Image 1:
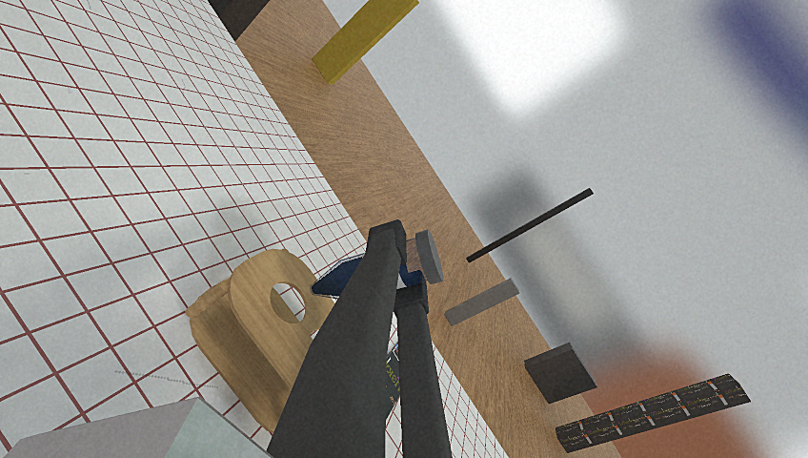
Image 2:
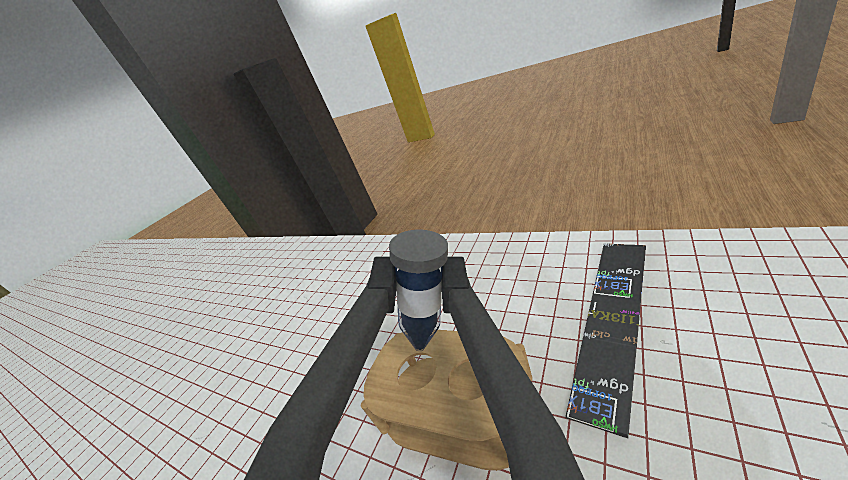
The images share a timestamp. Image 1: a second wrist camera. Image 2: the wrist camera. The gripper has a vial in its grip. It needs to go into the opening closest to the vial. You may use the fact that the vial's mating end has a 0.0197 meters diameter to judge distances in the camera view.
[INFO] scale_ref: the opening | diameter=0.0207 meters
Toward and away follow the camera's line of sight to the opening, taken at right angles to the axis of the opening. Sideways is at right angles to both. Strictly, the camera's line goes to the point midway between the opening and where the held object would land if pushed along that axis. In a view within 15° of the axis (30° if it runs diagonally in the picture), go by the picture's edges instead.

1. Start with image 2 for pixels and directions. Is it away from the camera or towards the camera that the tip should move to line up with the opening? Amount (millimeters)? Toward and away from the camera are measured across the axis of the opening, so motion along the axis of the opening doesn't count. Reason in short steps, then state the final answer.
Image 2: tip at (419,347), opening at (416,370)
Image 1: tip at (312,289), opening at (289,302)
Let g be the gap along the axis, d the offset away from image 2's camera, and s the offset to the right in image 2
s ≈ 6.7 mm
In image 2 it looks 8.2 mm out along the axis: 0.64 g + 0.76 d - 0.02 s = 8.2
In image 1 it looks 1.1 mm across the axis (down is positive): -0.76 d + 0.65 s = 1.1
Solving: g = 7.9 mm, d = 4.3 mm
Final answer: towards, 4.3 mm
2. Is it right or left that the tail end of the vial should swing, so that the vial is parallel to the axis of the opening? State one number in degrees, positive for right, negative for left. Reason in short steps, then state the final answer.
Tip at (419,347)
50 mm back along its center line: (418,265)
If it were straight, that would be at (380,272)
The difference has a component of 36.4 px right
At about 2.4 px/mm, that's 36.4 / 2.4 = 15.2 mm
Its tail end leans asin(15.2 / 50) = 18° that way, so its tip points left
Final answer: -18
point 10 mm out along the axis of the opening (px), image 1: (304,292)
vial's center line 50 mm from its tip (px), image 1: (412,261)
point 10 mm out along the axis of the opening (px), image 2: (409,358)
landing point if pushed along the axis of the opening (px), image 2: (424,357)
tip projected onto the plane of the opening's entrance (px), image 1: (301,297)
